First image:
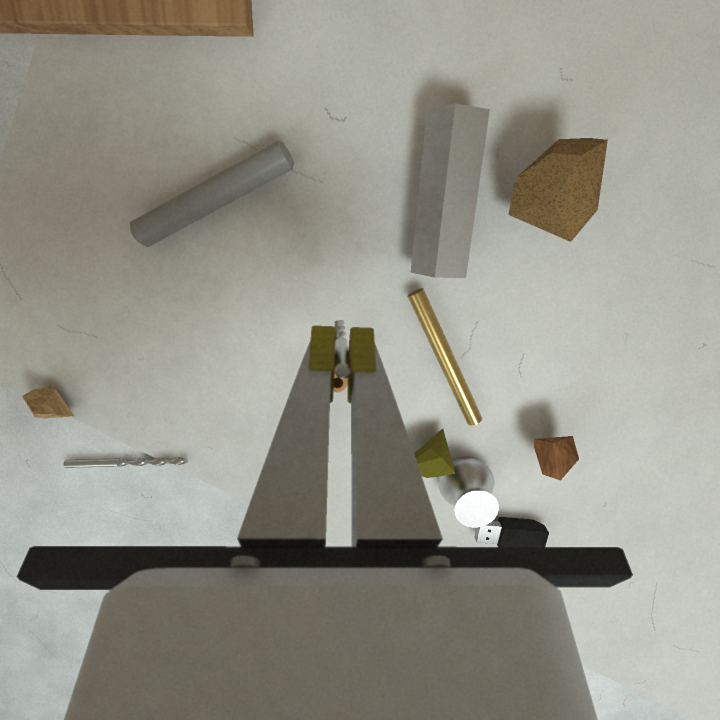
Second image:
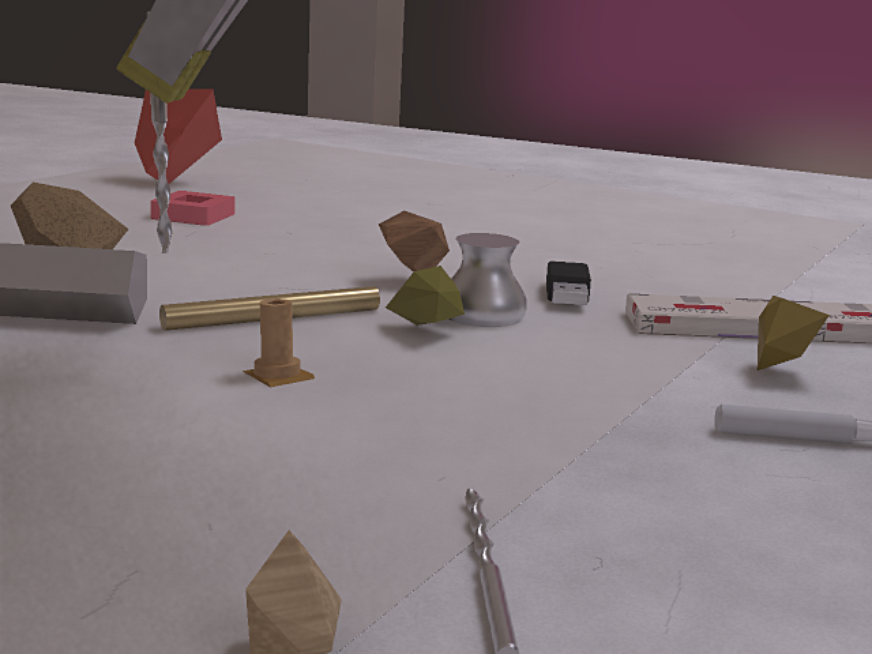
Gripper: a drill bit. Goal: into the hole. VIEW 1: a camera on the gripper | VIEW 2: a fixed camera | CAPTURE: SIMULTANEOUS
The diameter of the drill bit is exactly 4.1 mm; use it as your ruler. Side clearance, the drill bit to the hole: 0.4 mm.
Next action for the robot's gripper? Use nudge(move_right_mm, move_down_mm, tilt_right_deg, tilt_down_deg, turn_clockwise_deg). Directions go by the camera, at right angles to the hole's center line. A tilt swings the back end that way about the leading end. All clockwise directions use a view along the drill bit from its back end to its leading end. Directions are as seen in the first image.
nudge(-1.1, 30.0, 0, 0, 0)
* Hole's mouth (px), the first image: (337, 382)
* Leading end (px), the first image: (339, 322)
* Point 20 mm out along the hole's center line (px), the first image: (337, 399)
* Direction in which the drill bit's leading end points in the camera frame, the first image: [-0.06, -0.28, 0.96]
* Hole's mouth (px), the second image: (275, 302)
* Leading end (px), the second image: (165, 252)
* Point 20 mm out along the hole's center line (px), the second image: (274, 230)
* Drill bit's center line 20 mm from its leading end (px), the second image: (162, 179)
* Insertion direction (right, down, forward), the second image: [-0.01, 0.97, 0.24]
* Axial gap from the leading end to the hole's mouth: 13.9 mm
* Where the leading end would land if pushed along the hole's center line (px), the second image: (167, 301)
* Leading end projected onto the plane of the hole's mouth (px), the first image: (338, 316)
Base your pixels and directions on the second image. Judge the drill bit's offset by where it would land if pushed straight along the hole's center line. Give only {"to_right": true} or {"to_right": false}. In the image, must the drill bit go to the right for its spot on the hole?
{"to_right": true}
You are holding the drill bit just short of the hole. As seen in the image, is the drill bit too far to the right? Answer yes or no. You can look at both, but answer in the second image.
No
